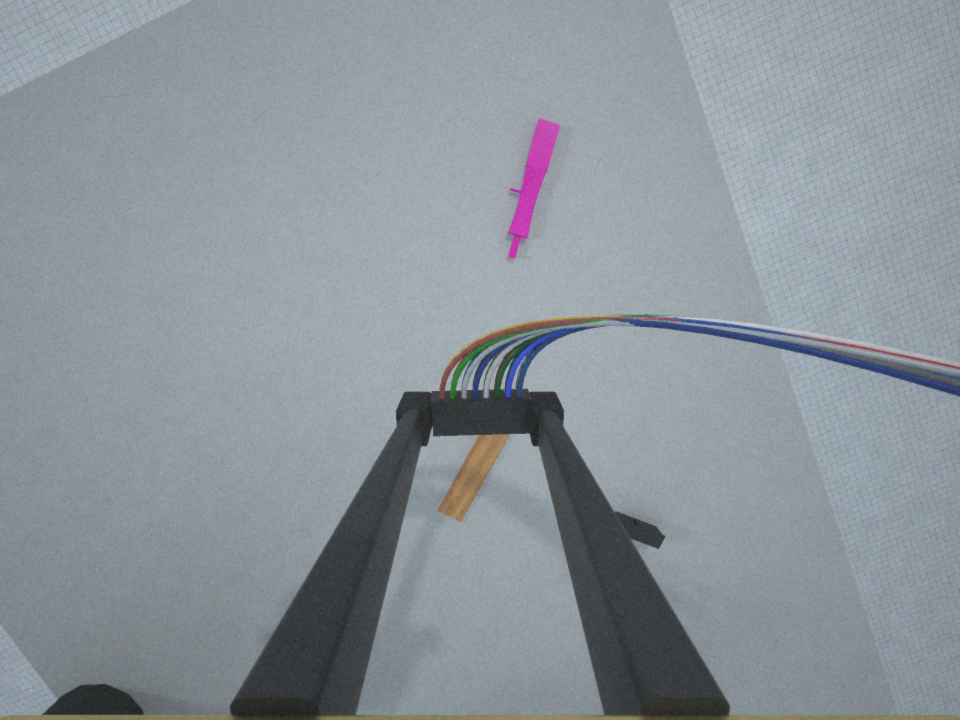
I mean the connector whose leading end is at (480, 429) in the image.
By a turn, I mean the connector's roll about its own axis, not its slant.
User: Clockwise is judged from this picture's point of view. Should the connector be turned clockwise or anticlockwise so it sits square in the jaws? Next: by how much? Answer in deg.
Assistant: 2° clockwise
